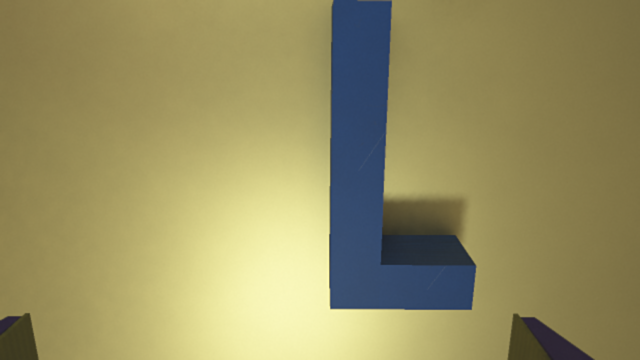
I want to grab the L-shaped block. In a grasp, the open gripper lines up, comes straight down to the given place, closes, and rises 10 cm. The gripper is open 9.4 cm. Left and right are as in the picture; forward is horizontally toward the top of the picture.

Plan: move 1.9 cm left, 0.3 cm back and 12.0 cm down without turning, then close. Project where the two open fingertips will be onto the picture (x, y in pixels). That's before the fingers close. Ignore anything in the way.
(149, 186) and (362, 186)

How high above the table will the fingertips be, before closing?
0.8 cm

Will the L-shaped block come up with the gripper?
No

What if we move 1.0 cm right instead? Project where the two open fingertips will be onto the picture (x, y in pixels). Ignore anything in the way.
(85, 349) and (556, 350)

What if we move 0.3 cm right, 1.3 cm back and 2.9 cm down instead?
(119, 323) and (474, 324)

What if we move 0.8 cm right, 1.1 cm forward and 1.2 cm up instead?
(34, 339) and (590, 339)
